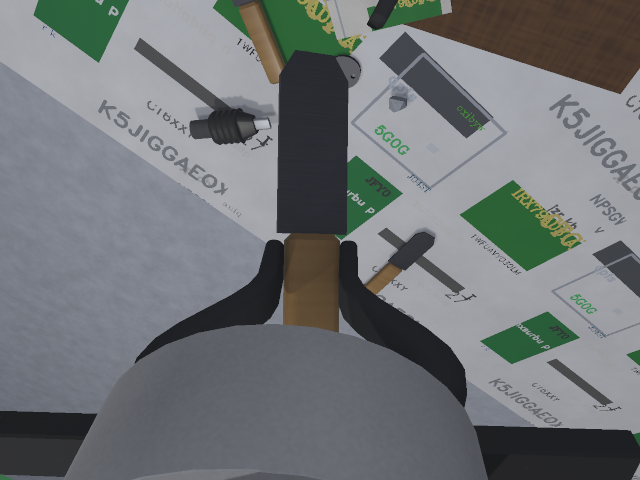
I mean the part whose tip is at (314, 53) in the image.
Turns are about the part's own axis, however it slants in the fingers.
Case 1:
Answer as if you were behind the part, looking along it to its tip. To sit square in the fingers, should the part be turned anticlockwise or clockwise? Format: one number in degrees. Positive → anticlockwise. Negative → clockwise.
22
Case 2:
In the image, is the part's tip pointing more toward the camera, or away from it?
away
